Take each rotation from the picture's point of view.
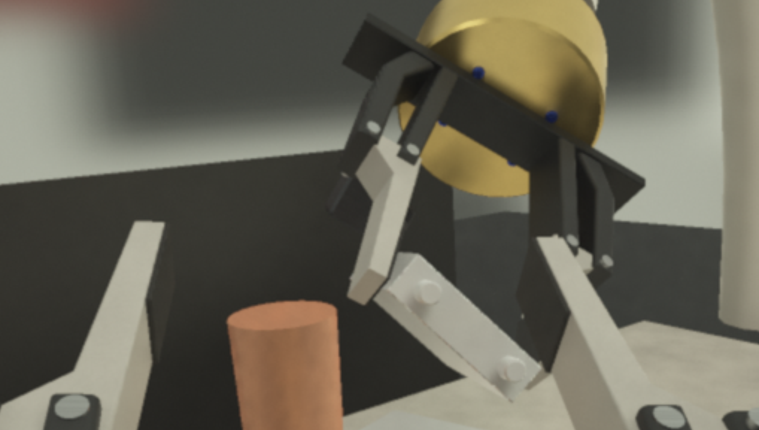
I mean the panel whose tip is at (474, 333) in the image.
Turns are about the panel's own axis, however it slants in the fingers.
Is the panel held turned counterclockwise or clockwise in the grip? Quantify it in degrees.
13.9° clockwise
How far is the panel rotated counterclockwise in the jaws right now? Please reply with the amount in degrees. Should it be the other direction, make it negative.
-13.9
